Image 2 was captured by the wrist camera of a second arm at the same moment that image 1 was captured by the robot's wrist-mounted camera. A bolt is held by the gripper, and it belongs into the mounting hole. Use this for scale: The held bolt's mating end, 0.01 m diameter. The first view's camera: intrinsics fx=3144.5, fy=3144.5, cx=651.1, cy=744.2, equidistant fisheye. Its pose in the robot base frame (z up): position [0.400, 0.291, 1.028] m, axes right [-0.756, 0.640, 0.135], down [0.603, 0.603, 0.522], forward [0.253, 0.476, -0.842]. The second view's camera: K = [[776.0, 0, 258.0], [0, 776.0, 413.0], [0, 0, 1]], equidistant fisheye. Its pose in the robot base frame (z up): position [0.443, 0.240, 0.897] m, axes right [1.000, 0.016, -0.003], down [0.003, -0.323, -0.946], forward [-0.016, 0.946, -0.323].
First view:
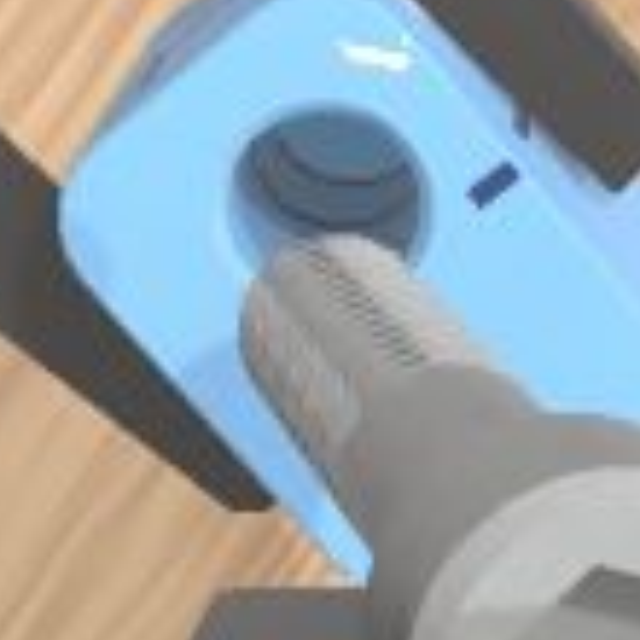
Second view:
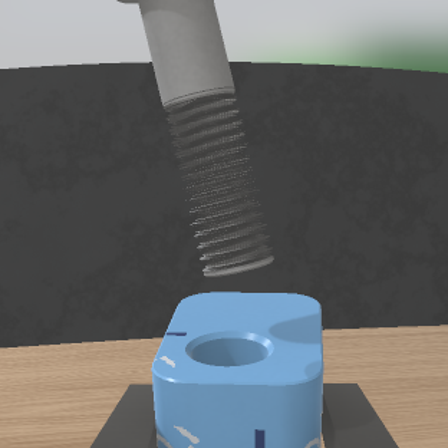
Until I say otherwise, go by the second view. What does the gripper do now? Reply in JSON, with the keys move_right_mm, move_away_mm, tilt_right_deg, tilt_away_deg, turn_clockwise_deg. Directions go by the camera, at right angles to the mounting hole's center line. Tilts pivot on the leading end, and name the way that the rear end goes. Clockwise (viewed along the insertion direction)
{"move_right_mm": -1.5, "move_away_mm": -3.1, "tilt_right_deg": 12, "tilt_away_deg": -12, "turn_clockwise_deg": 0}

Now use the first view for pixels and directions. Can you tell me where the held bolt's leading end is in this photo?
(329, 325)

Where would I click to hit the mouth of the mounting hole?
(321, 210)

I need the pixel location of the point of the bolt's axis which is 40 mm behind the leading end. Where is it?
(557, 603)

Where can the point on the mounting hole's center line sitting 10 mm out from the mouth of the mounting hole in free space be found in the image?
(306, 261)

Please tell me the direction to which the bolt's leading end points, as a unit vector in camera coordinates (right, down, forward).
[-0.31, -0.39, 0.87]

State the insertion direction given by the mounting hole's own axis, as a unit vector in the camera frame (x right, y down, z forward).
[-0.03, -0.42, 0.91]

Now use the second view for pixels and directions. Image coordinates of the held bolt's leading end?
(239, 268)

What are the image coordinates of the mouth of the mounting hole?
(229, 347)

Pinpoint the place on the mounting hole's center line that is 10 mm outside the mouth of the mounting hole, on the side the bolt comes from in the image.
(228, 277)

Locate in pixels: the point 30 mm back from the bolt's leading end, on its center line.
(188, 52)

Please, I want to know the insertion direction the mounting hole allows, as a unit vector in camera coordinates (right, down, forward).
[0.01, 0.88, 0.48]

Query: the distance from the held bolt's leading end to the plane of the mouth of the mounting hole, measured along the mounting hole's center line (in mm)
10.2 mm

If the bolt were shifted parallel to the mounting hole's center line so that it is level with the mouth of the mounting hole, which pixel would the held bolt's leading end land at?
(240, 338)

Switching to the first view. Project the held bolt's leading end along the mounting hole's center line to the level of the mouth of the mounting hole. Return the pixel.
(342, 270)
